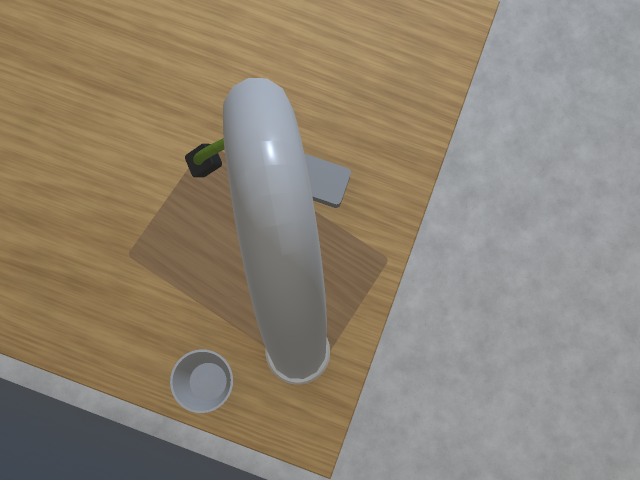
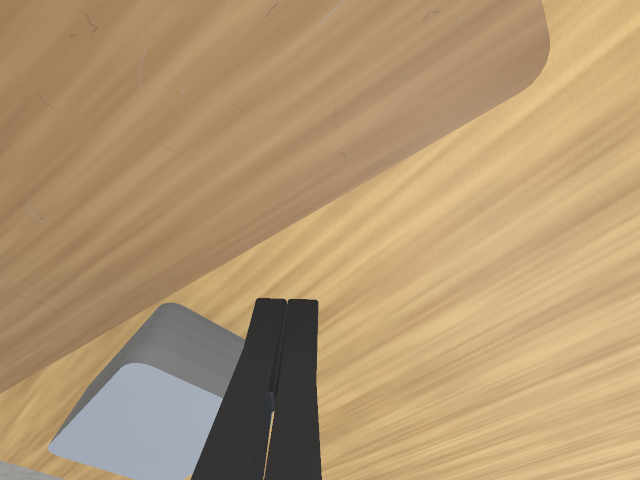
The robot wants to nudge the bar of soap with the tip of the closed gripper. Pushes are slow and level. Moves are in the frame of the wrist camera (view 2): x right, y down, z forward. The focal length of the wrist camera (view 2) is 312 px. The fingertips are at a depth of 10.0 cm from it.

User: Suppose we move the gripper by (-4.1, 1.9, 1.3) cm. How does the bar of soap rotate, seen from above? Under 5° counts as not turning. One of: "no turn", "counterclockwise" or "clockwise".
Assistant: counterclockwise

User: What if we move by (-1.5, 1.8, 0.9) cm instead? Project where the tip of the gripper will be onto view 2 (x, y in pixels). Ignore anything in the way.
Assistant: (246, 354)

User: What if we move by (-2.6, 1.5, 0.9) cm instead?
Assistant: (215, 346)
